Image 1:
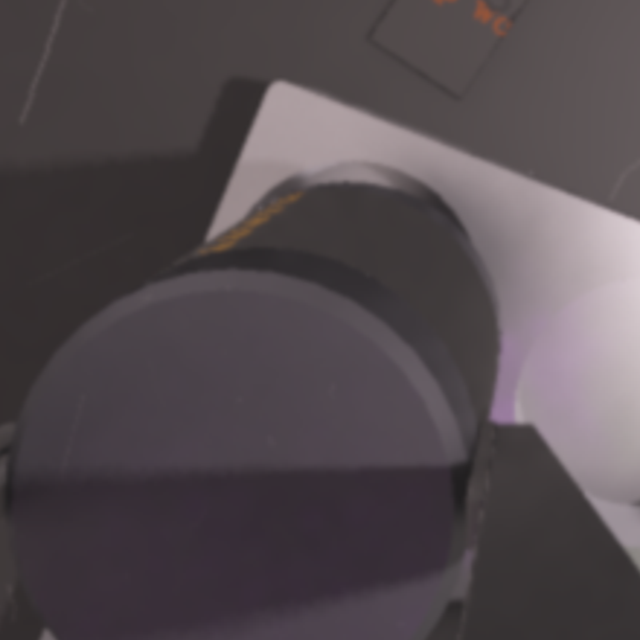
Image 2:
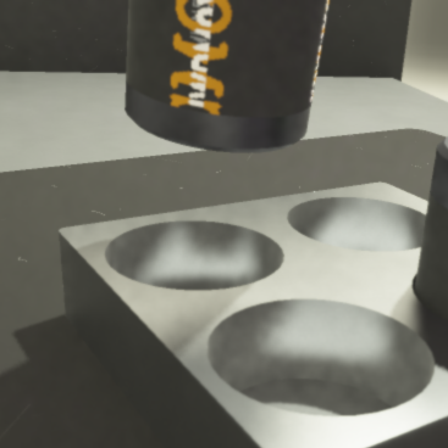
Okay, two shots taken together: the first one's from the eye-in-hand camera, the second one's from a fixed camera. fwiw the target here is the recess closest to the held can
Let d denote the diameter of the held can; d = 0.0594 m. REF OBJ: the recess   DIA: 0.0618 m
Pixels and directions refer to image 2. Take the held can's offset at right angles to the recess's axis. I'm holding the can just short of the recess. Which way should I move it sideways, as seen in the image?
Left.
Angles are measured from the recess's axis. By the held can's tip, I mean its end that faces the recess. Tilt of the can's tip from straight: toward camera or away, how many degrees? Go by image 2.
Away, 4.8°
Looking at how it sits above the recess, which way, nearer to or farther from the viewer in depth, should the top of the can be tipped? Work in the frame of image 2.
Away from the viewer
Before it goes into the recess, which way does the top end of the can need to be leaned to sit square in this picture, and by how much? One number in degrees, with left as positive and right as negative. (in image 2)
4.5°
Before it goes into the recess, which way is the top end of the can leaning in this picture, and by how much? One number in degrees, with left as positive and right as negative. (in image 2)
-4.5°
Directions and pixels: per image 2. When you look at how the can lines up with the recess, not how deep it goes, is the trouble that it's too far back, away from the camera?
Yes
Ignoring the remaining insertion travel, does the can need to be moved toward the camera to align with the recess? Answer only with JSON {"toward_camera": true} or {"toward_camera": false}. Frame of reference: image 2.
{"toward_camera": true}
